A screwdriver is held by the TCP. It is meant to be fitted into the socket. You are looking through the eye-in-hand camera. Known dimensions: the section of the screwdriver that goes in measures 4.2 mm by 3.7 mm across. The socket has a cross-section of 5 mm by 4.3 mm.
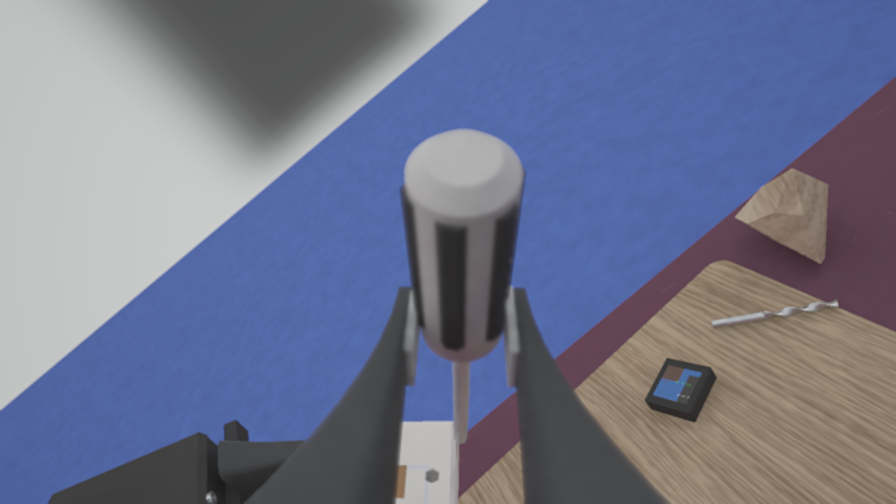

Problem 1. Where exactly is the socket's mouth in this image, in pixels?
(432, 475)

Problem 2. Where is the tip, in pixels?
(460, 437)

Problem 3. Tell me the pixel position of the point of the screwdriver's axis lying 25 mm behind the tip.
(461, 408)

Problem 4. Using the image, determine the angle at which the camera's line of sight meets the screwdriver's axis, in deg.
18.2

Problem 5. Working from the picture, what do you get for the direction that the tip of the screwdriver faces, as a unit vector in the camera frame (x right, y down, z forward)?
[0.01, 0.58, 0.81]

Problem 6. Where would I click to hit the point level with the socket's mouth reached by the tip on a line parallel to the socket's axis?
(464, 464)

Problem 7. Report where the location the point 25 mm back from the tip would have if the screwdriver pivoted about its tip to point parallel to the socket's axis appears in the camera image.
(455, 394)

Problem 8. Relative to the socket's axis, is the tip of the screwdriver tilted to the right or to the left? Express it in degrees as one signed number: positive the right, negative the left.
-1.9

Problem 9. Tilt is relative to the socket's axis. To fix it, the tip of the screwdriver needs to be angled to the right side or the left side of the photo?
It needs to be angled to the right side.

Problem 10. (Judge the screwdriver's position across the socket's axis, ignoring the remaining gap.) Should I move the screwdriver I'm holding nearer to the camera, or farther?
I should move it nearer.

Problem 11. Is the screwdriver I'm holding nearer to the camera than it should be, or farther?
It's farther than it should be.

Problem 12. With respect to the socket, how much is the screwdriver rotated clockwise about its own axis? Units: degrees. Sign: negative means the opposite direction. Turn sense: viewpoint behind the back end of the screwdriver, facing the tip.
19.4

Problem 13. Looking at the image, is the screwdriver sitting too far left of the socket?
No

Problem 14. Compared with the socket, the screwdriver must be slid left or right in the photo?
Left

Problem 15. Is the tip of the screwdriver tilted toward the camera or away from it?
away

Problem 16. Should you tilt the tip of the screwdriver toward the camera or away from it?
toward
